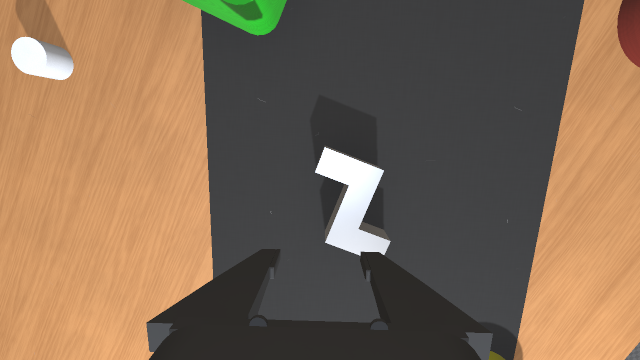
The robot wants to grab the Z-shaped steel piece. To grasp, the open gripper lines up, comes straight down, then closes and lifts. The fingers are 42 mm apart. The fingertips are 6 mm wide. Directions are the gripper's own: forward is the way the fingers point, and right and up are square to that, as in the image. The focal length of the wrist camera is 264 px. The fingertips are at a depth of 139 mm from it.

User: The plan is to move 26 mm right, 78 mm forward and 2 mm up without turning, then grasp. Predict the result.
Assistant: The fingers miss it, and close on air.

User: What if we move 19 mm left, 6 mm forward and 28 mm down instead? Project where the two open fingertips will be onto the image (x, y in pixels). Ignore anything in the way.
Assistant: (250, 292) and (323, 295)

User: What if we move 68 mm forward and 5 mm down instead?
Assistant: (294, 219) and (348, 221)

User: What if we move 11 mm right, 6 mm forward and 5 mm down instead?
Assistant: (303, 258) and (378, 260)

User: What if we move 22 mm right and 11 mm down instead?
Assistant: (321, 274) and (399, 277)

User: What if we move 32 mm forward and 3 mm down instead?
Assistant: (288, 236) and (353, 237)

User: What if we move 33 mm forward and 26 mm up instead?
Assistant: (288, 191) and (355, 193)

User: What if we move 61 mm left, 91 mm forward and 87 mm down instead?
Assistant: (230, 293) and (275, 295)
